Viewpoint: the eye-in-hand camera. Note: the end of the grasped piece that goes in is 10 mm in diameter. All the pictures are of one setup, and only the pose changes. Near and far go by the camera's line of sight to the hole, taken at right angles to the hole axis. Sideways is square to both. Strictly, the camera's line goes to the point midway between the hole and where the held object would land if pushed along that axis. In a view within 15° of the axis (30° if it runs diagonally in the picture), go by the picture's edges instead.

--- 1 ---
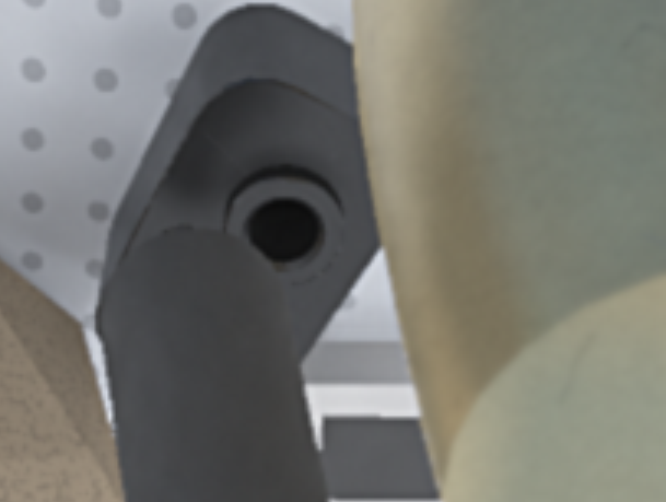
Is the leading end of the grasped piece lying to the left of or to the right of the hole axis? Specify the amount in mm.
15 mm left

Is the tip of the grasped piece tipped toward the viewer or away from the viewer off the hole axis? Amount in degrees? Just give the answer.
11° away
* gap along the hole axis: 6 mm

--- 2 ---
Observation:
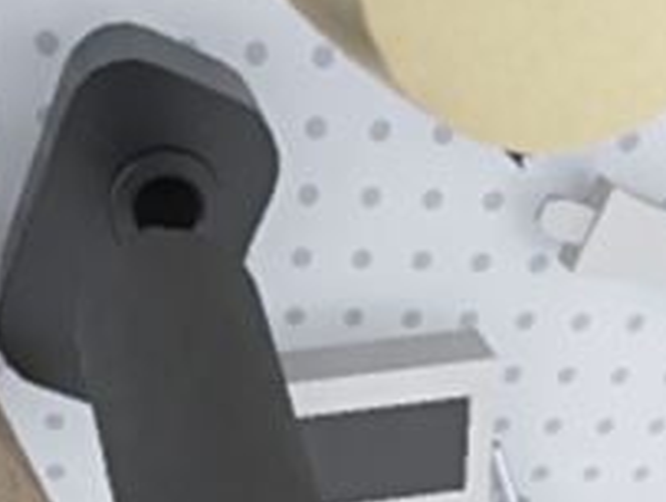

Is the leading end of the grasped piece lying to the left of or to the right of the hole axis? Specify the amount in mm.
3 mm left
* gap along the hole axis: 15 mm

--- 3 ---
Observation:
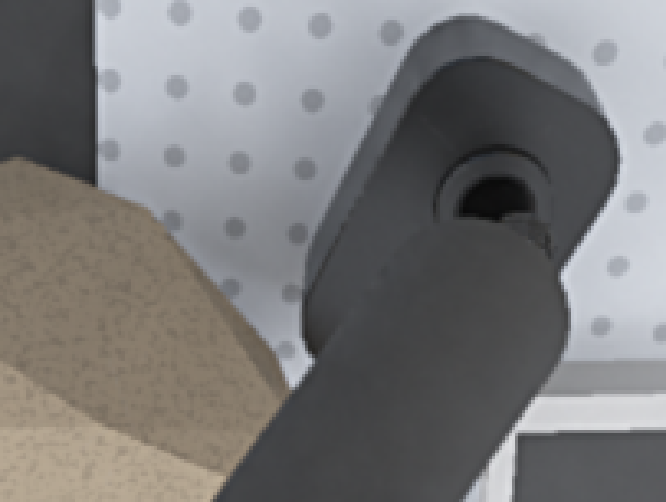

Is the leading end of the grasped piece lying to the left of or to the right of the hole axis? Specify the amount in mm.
3 mm right
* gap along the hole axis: 20 mm

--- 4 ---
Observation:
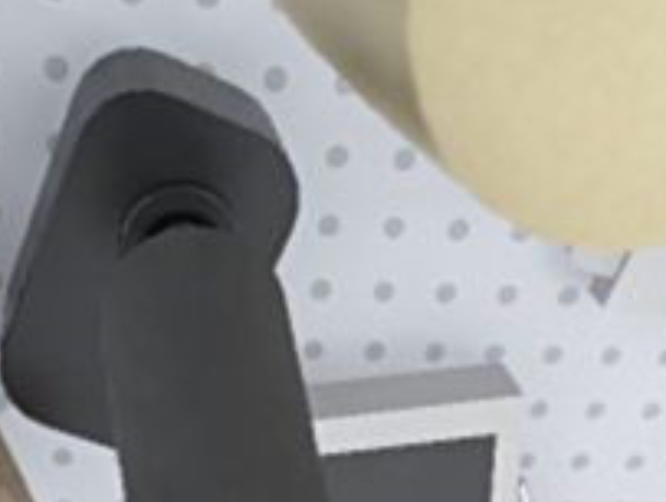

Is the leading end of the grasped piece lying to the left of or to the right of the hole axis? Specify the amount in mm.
0 mm

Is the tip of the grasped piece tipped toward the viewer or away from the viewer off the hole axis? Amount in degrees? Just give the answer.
0°
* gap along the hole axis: 2 mm

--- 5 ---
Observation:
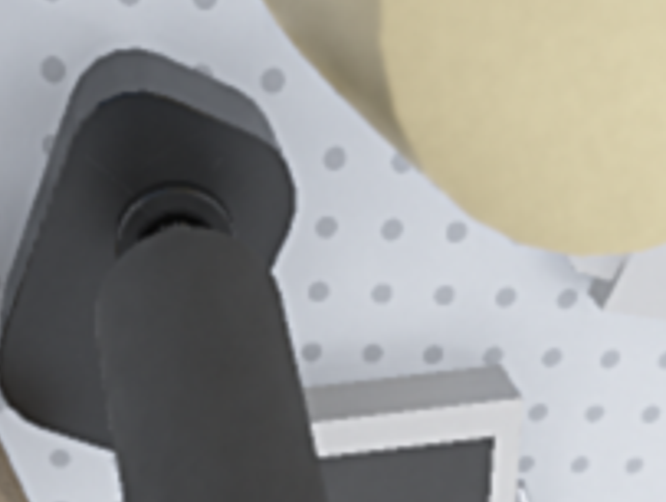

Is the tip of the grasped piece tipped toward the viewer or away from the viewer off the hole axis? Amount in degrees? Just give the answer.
0°
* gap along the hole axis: 2 mm

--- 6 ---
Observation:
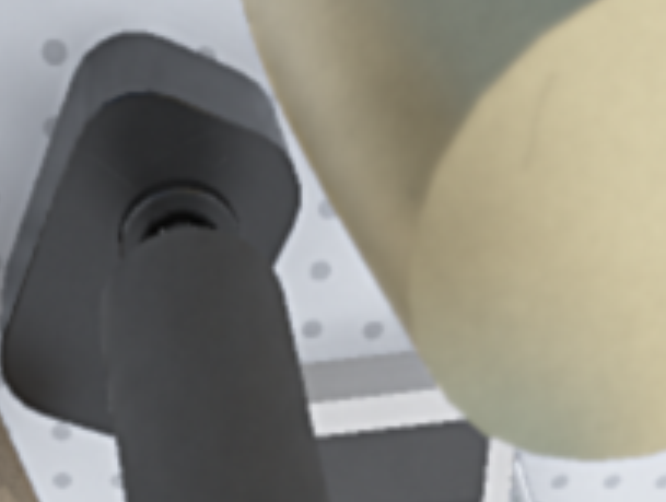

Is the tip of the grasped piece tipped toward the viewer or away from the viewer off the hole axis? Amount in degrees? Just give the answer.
5° away
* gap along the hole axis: 2 mm

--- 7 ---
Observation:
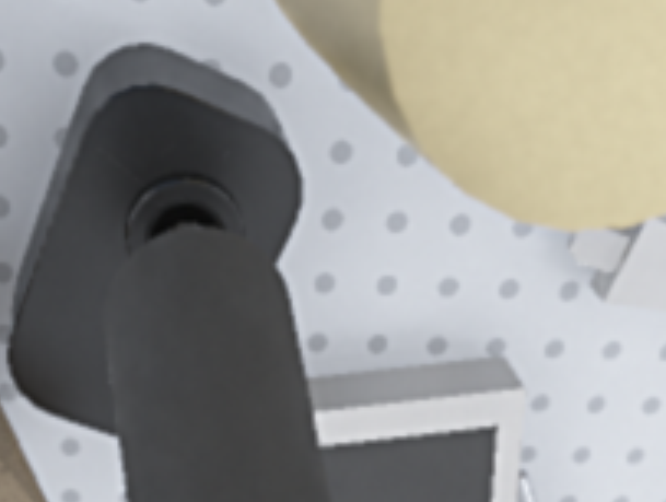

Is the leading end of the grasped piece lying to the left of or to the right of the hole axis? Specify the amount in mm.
0 mm

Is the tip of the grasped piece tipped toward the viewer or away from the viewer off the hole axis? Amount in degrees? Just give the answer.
0°
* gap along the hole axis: 6 mm

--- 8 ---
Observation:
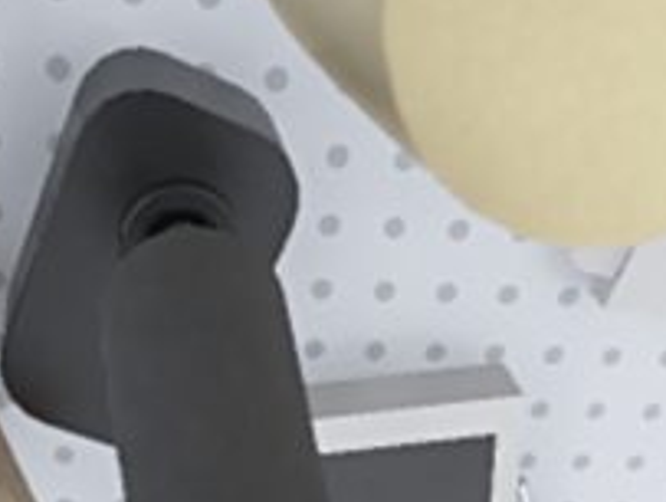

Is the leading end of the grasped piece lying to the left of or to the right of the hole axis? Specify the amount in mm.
0 mm

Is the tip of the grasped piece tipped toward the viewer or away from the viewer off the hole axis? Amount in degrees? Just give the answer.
0°
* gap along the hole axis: 3 mm
